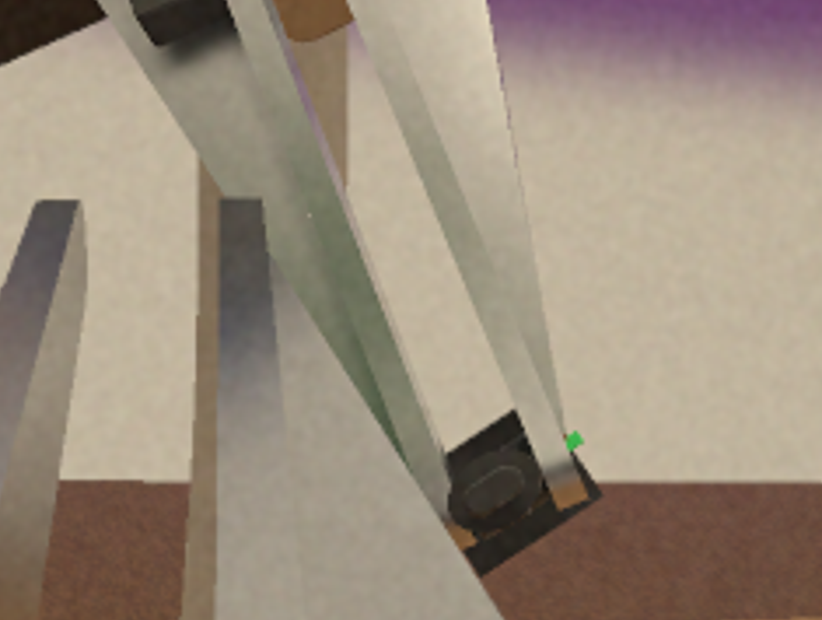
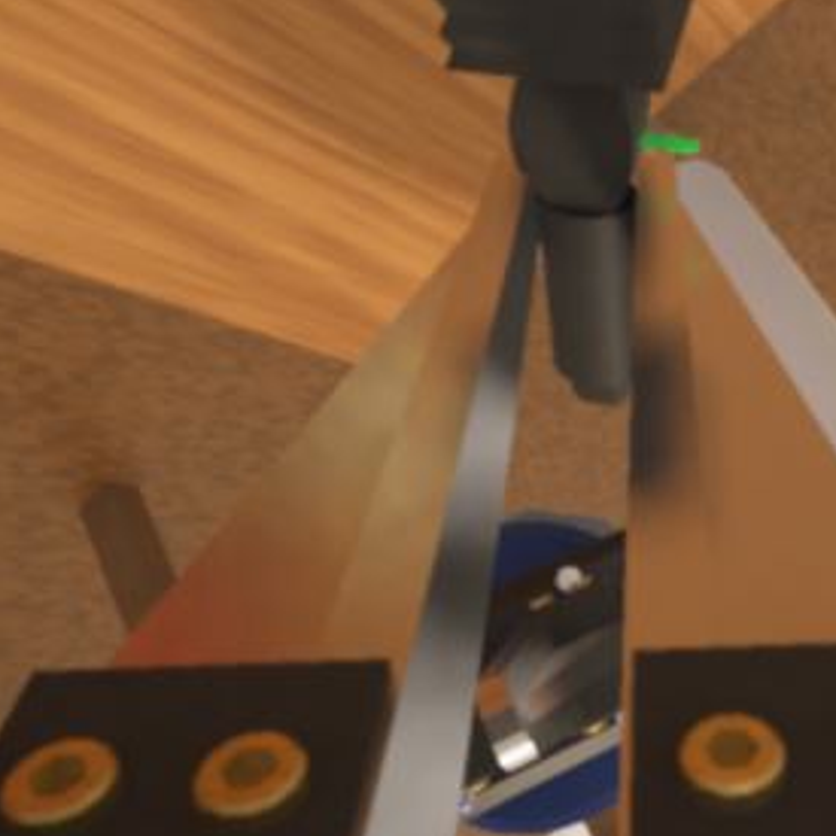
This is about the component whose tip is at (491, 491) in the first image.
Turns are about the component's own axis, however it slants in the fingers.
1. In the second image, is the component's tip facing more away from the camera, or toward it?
away

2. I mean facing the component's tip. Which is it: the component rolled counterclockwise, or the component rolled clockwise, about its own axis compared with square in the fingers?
counterclockwise

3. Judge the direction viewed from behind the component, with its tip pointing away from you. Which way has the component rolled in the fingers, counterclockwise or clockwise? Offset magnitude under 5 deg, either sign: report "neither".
clockwise

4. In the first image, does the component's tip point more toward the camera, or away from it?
toward
